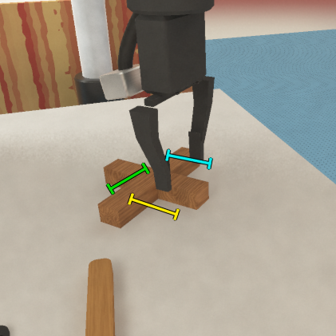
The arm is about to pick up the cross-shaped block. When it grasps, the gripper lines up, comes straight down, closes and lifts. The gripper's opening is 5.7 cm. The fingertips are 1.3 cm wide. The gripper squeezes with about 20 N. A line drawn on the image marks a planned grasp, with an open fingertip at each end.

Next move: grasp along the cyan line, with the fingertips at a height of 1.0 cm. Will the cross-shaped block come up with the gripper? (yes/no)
yes
